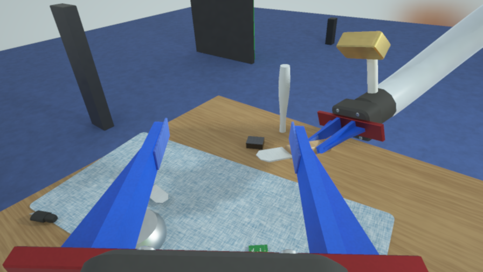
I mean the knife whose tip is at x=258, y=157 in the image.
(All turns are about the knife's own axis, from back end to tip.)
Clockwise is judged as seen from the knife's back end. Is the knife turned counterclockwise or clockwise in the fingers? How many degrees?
counterclockwise, 15°
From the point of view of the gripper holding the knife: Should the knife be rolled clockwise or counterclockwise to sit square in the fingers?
clockwise
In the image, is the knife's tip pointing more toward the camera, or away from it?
toward
